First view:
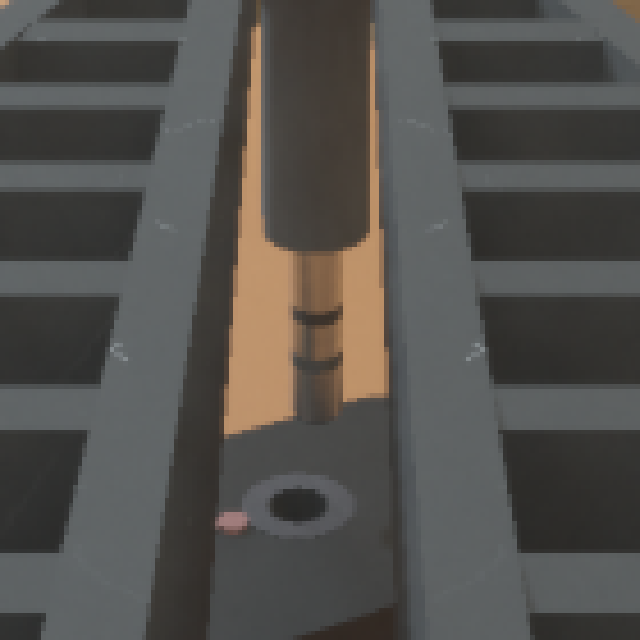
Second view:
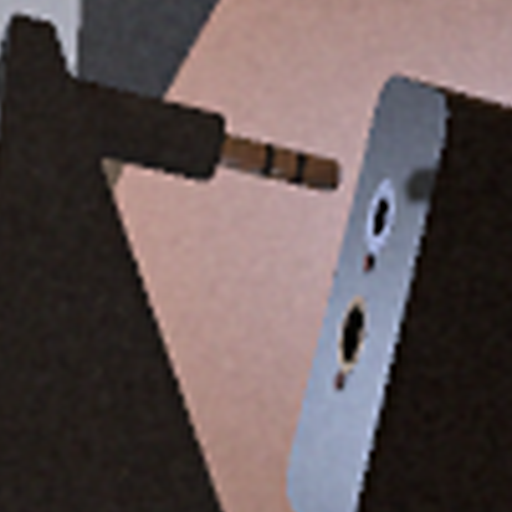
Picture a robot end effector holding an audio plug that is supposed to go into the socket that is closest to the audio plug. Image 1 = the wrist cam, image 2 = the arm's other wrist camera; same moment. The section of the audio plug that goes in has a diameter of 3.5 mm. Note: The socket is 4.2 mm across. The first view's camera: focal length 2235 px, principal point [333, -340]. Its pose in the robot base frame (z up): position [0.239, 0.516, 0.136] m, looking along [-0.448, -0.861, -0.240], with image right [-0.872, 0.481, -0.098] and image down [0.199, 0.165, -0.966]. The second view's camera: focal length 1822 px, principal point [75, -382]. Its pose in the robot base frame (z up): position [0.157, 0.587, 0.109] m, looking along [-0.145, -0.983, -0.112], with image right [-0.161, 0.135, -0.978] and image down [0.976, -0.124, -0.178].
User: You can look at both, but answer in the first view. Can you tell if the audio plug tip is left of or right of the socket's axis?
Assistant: Right
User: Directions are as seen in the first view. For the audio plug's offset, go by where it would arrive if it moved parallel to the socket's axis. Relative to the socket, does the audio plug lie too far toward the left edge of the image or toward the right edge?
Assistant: It lies too far toward the right edge.
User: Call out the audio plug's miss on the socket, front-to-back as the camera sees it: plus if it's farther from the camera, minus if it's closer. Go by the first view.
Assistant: +2.9 mm
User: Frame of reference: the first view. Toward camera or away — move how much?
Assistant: 2.9 mm toward the camera.
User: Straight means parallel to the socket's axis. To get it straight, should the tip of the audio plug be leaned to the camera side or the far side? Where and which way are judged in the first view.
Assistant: Lean it 3° to the camera side.
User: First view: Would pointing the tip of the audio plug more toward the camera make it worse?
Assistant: No
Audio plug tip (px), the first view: [316, 414]
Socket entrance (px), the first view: [298, 505]
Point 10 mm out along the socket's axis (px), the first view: [297, 368]
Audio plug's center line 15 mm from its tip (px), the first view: [316, 214]
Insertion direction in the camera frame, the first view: [0.00, 0.98, 0.19]
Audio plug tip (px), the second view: [337, 177]
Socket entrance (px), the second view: [380, 216]
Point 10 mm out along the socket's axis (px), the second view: [291, 192]
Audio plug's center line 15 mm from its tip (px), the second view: [204, 145]
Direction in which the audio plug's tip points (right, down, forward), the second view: [0.95, 0.27, 0.14]
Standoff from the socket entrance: 5.0 mm
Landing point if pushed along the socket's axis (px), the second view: [381, 189]
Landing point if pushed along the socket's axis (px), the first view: [316, 481]
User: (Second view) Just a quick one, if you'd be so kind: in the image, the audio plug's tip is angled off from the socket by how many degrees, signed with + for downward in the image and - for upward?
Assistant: -2°
